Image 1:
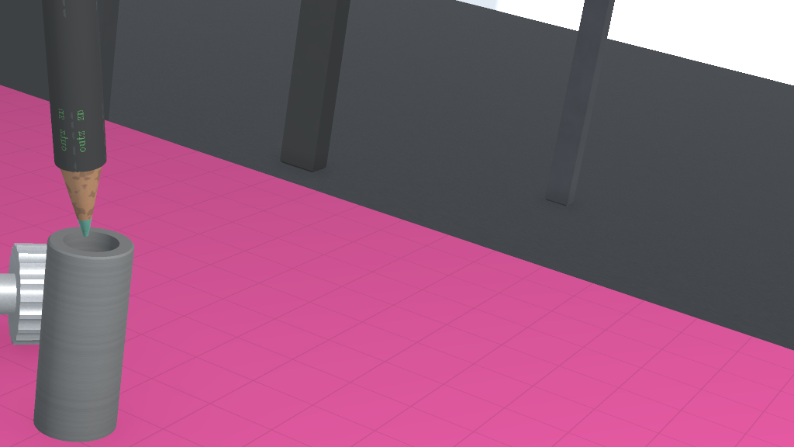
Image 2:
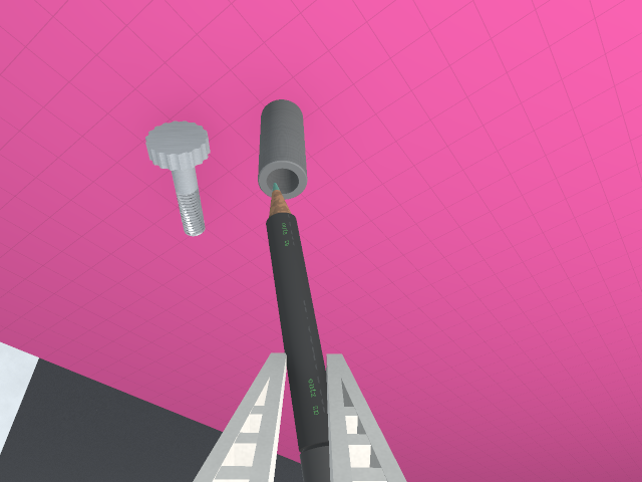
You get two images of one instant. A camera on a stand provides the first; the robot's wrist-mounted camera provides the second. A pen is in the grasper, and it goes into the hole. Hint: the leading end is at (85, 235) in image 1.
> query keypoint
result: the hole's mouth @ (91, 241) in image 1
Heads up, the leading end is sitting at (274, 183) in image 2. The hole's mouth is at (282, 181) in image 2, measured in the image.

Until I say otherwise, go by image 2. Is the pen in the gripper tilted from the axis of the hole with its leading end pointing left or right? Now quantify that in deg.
7 degrees left
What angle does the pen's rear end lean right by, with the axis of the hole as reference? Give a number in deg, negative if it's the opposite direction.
+7
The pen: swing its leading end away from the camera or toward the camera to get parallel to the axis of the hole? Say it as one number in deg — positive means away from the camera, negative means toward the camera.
+9
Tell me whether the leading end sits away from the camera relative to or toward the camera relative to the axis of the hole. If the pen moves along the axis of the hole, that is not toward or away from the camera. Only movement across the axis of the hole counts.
away
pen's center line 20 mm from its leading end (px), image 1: (79, 148)
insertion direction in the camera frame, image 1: [-0.15, 0.93, 0.32]
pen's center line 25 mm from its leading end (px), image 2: (284, 240)
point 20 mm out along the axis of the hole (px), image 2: (283, 220)
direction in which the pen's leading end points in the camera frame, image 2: [-0.18, -0.81, 0.56]
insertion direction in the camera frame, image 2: [-0.06, -0.71, 0.70]
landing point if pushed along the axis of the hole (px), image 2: (274, 183)
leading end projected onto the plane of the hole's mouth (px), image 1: (85, 236)
